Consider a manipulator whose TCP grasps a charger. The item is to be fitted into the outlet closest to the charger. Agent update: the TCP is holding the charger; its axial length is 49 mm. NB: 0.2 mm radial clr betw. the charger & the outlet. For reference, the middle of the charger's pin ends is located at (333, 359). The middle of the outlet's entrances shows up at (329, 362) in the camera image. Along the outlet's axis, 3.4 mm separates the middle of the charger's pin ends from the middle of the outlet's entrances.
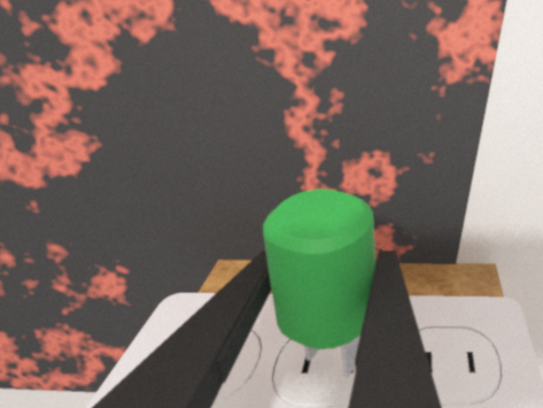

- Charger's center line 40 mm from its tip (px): (321, 242)
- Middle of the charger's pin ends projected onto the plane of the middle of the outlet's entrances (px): (333, 368)
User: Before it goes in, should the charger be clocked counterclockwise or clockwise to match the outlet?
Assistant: counterclockwise
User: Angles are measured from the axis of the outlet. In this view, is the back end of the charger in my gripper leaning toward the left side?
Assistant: Yes
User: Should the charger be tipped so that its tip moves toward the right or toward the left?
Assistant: Its tip should move toward the left.
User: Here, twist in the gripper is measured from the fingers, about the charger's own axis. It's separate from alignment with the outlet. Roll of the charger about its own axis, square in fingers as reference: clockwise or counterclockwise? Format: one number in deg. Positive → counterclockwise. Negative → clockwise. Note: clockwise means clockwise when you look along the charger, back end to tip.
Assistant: -22
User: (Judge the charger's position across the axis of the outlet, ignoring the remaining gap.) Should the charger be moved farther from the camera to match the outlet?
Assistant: Yes
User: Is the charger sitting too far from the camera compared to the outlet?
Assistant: No
